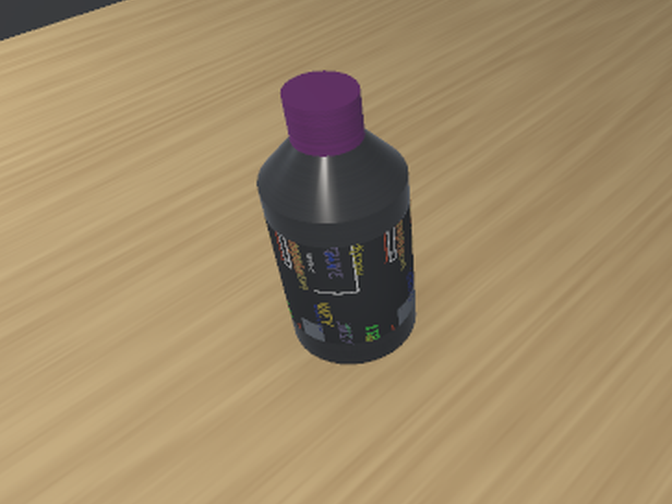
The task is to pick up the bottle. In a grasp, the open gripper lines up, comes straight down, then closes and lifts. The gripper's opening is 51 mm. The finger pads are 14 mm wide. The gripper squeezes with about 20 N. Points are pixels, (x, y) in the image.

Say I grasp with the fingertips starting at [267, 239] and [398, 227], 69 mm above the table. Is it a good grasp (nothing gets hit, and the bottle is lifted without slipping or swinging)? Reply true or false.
false
